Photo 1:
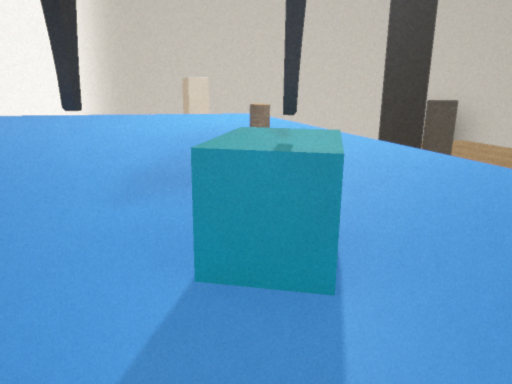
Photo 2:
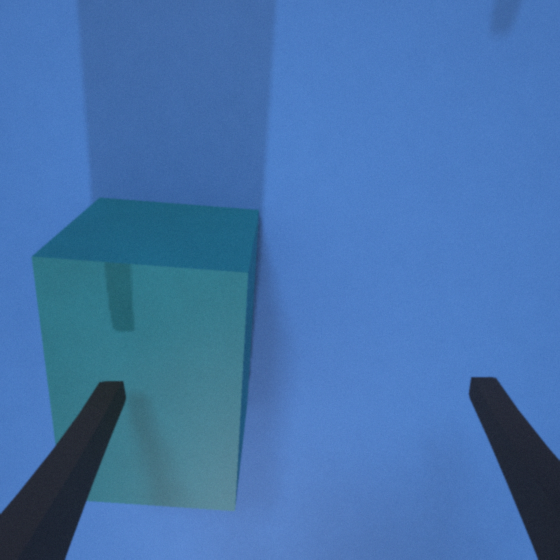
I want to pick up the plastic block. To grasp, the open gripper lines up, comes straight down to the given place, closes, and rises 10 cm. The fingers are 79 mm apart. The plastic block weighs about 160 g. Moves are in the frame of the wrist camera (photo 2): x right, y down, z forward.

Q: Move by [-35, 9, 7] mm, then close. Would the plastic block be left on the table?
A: Yes
